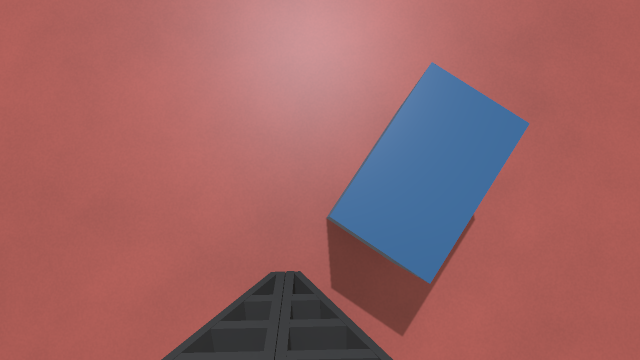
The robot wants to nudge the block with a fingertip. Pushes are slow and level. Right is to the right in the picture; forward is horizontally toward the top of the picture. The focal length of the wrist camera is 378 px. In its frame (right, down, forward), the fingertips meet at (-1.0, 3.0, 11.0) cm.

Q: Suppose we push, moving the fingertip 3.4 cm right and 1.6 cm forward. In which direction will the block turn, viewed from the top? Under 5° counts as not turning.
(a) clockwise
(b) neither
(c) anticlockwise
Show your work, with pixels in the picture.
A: The push goes from (286, 282) to (401, 227).
In the picture, it goes mostly right.
The center of mass is at (409, 179). Projected to the push's height, it's at (400, 183).
The push's line passes below the center of mass.
Pushing right, below the center of mass, turns it counterclockwise.
Answer: c

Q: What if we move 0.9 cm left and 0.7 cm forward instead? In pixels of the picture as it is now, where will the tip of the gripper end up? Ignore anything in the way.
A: (255, 257)
